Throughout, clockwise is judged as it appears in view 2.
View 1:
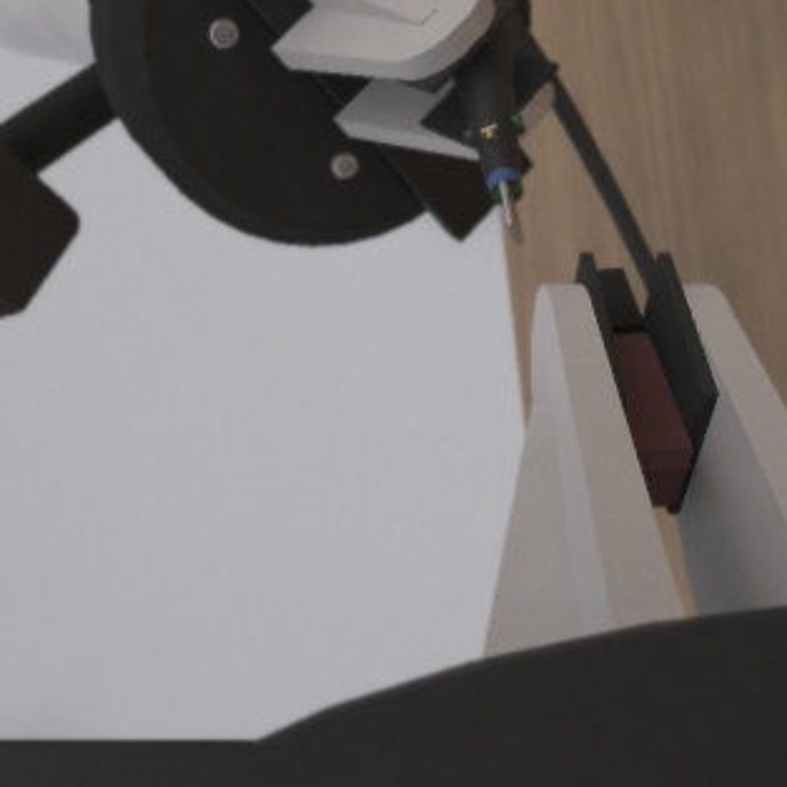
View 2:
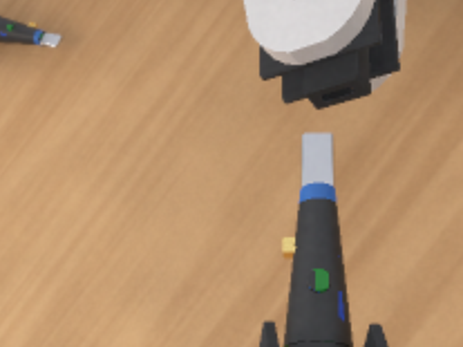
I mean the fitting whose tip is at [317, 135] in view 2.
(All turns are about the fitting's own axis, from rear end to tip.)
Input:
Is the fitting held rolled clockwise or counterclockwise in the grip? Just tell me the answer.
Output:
Counterclockwise
